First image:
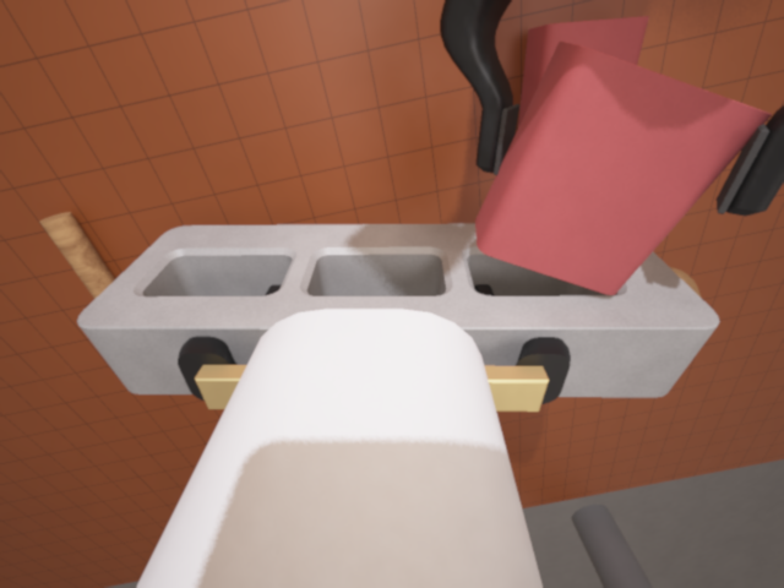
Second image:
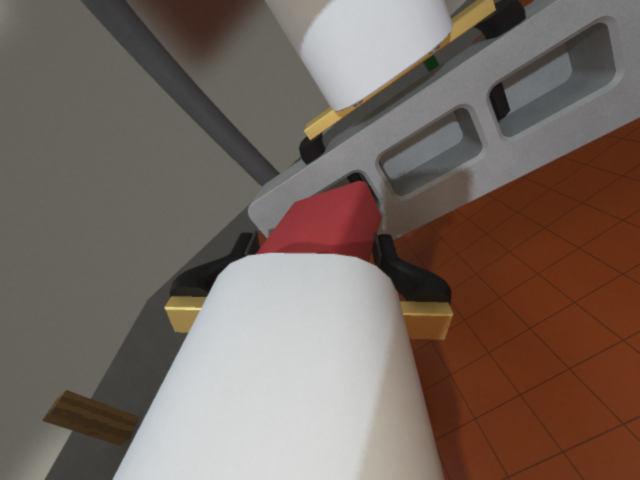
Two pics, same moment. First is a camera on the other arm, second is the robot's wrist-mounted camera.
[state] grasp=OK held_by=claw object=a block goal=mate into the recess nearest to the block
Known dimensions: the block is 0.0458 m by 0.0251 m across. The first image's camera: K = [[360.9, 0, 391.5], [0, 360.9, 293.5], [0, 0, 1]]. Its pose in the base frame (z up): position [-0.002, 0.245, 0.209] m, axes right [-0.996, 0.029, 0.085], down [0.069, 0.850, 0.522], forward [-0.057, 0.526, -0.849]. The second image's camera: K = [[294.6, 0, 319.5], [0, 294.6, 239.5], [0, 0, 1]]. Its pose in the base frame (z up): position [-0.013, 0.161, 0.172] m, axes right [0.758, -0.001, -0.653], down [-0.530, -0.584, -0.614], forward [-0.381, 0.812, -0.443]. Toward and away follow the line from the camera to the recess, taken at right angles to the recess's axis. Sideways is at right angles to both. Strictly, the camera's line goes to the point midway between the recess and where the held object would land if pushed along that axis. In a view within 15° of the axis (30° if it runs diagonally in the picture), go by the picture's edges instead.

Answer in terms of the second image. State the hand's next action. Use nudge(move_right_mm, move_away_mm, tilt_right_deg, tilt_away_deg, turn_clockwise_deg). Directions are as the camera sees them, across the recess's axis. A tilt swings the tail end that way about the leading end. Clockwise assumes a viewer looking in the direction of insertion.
nudge(0.3, 3.2, 14, -9, -8)
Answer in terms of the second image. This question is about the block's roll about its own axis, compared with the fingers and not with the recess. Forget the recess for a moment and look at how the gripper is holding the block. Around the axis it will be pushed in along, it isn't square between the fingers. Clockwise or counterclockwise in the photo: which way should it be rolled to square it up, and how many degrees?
clockwise, 27 degrees
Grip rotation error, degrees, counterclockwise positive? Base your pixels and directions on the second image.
+27°
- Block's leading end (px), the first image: [541, 254]
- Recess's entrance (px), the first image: [538, 268]
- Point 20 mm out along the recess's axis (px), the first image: [554, 215]
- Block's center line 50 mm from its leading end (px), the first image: [649, 87]
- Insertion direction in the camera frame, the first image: [0.02, 0.78, 0.62]
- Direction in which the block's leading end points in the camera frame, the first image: [-0.27, 0.74, 0.61]
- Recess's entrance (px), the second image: [335, 211]
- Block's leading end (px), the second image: [335, 211]
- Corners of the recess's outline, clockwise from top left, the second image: [288, 213], [359, 170], [383, 208], [314, 246]
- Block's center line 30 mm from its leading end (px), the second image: [316, 246]
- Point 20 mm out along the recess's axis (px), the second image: [334, 228]
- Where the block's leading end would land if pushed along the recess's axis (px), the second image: [335, 205]
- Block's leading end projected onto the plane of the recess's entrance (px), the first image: [536, 273]
